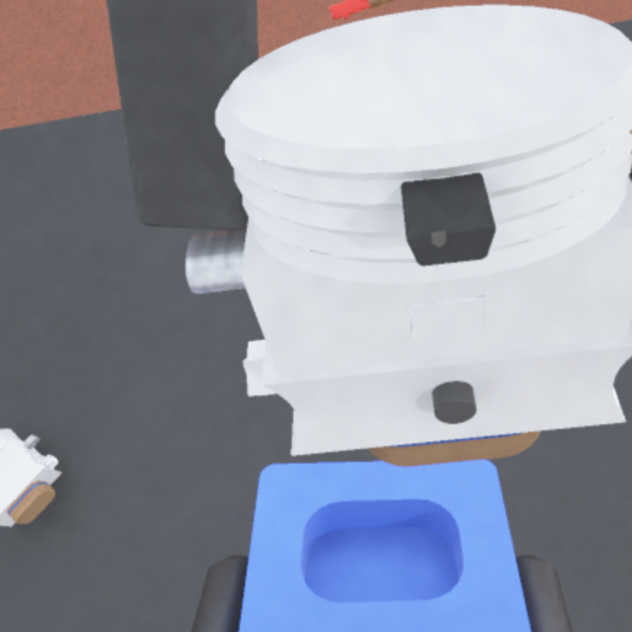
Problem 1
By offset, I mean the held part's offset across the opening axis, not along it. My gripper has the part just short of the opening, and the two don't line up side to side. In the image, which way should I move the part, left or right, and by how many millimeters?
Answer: Left, 7.1 mm

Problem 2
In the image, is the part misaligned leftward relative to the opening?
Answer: No

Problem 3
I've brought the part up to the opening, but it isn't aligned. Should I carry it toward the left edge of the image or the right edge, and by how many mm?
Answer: The left edge, 7.1 mm

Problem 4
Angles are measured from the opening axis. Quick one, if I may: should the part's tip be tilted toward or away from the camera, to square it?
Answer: Toward

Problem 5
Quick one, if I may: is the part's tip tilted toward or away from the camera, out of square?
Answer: Away

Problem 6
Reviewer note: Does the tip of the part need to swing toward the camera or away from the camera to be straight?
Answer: The tip needs to swing 9° toward the camera.

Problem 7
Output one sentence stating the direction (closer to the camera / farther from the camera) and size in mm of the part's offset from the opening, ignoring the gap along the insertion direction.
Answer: The part is 1.0 mm farther from the camera.

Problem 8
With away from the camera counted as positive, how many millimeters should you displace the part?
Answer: -1.0 mm

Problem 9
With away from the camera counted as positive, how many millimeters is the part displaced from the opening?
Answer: 1.0 mm

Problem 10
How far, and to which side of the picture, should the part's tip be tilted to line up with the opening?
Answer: 6° to the left

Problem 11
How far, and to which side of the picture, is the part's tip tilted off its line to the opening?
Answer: 6° to the right
